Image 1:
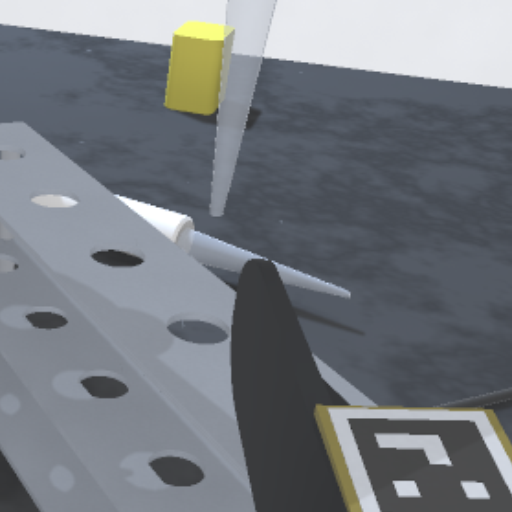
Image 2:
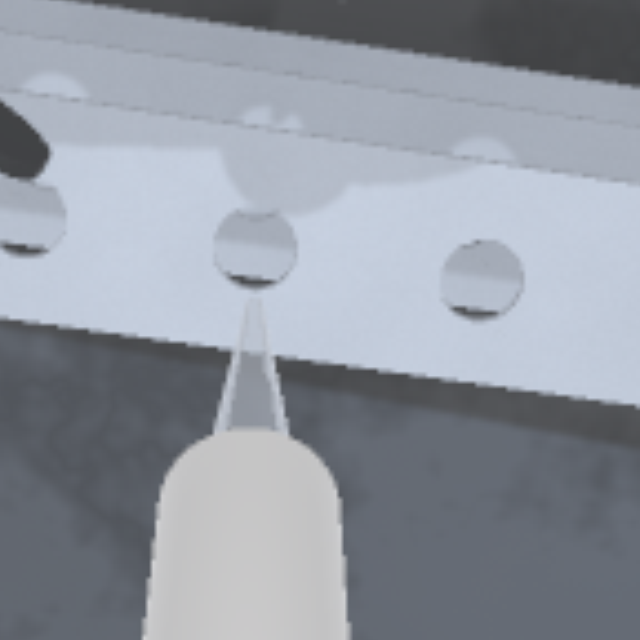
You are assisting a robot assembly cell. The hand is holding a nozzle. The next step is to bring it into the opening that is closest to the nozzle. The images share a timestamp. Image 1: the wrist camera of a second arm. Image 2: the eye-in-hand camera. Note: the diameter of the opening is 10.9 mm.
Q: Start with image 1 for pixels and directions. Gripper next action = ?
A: It's lined up and straight, so slide it straight in.
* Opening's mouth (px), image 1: [198, 327]
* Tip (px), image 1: [216, 214]
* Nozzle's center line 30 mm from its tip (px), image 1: [247, 24]
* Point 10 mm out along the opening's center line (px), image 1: [206, 275]
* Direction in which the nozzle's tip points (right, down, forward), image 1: [-0.07, 0.88, 0.47]
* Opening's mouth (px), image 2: [255, 248]
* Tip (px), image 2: [254, 304]
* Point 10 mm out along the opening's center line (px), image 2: [254, 274]
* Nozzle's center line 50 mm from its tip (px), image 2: [249, 488]
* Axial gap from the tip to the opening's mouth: 21.0 mm
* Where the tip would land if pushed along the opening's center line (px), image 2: [255, 248]
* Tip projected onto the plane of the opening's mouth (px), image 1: [198, 327]
